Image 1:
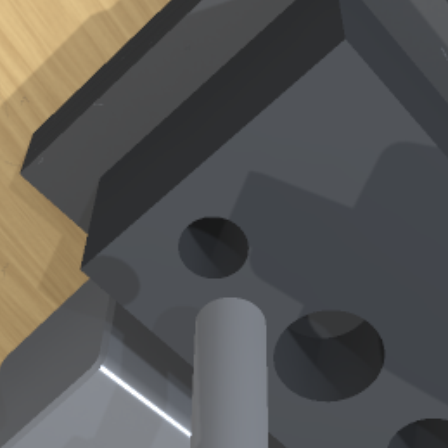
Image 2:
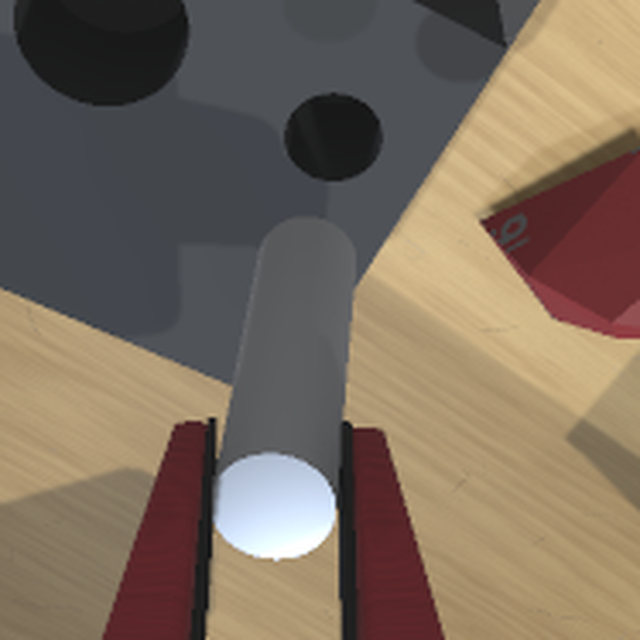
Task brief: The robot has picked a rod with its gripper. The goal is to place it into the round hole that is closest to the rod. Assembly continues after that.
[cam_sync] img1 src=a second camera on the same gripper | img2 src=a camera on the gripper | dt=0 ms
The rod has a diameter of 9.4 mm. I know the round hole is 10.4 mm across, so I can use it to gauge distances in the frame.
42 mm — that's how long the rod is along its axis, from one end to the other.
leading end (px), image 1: (230, 325)
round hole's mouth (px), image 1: (213, 248)
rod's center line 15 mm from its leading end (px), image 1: (229, 403)
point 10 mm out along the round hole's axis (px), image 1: (211, 284)
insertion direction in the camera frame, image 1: [-0.01, -0.65, 0.76]
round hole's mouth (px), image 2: (333, 138)
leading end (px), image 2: (307, 261)
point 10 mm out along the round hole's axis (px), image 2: (333, 184)
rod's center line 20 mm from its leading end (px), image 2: (293, 364)
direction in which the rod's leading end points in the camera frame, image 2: [0.04, -0.50, 0.86]
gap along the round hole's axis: 22 mm
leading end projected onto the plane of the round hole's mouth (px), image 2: (310, 153)
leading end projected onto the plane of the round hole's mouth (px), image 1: (232, 243)

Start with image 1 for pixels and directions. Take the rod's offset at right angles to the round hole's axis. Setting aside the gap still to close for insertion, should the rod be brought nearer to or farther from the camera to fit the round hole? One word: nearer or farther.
farther

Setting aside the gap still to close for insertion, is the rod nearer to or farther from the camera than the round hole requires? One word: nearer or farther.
nearer

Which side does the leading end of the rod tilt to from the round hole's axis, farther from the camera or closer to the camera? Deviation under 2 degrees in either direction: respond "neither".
closer

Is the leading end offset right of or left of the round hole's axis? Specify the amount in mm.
3 mm right

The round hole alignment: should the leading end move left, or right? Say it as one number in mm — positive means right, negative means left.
-3

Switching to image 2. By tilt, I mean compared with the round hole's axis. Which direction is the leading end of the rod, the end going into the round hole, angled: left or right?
right
